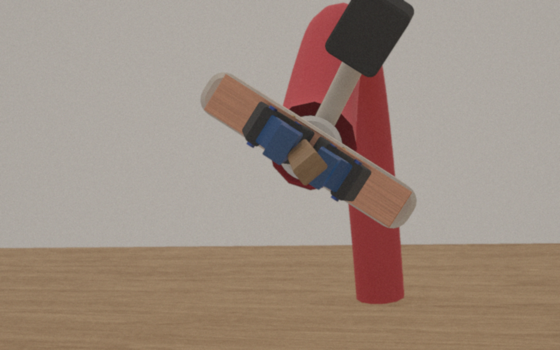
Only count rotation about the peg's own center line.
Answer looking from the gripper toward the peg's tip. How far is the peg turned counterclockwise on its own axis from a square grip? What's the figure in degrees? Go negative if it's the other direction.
18
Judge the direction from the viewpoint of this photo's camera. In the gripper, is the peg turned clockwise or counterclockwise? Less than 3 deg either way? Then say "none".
Clockwise
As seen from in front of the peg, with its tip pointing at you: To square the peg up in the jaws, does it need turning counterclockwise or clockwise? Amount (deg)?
Counterclockwise, 18 deg
